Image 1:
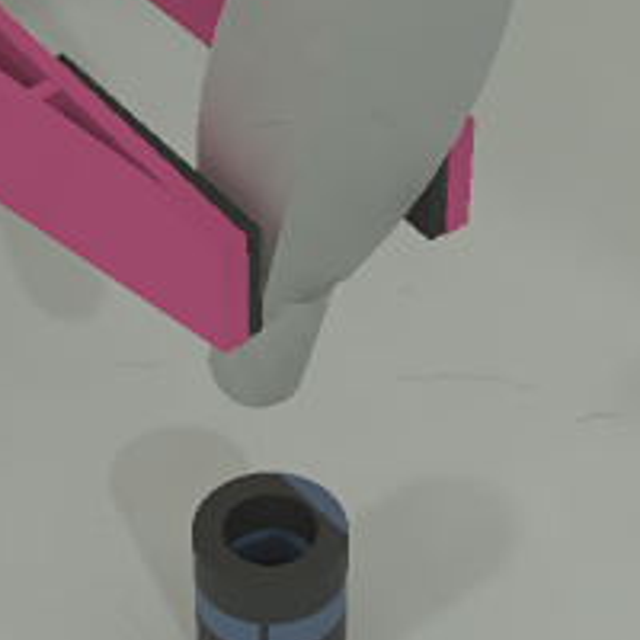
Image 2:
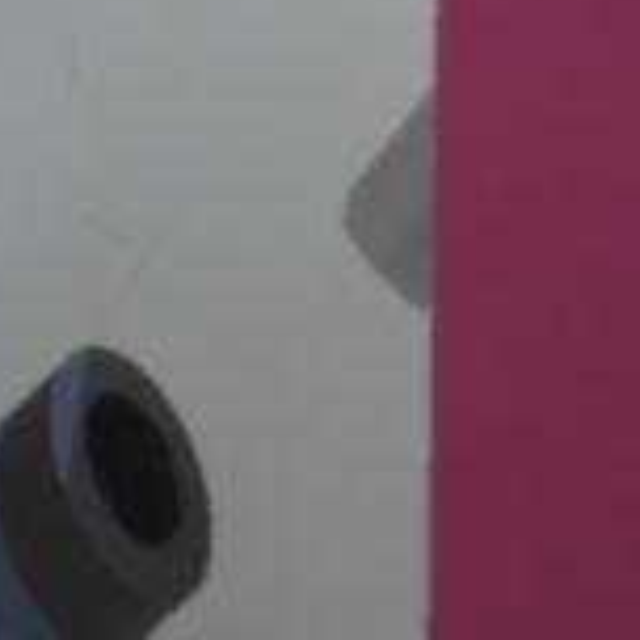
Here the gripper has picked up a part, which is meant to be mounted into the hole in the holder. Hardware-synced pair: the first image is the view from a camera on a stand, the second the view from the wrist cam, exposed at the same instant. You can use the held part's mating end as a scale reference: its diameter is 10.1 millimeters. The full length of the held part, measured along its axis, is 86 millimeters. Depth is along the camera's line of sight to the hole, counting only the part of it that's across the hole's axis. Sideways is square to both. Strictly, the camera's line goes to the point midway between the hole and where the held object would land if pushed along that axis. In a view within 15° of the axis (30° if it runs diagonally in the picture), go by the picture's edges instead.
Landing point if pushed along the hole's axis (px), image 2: (147, 484)
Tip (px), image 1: (253, 373)
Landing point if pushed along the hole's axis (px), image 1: (256, 534)
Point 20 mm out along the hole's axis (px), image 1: (268, 405)

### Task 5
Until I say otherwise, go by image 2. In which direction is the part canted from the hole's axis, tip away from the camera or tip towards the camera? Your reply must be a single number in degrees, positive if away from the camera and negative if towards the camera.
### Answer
-14

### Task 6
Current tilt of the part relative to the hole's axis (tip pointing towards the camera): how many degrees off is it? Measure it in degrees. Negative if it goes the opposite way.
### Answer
14

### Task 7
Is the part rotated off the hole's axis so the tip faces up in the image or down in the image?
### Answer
Down
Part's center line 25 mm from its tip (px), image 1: (297, 236)
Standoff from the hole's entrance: 25 mm

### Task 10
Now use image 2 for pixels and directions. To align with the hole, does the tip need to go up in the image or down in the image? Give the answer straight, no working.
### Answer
Up

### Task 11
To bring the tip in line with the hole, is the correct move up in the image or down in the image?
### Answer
Up
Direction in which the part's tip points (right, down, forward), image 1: [-0.18, 0.44, 0.88]
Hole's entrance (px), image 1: (270, 529)
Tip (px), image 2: (382, 265)
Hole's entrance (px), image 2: (133, 465)
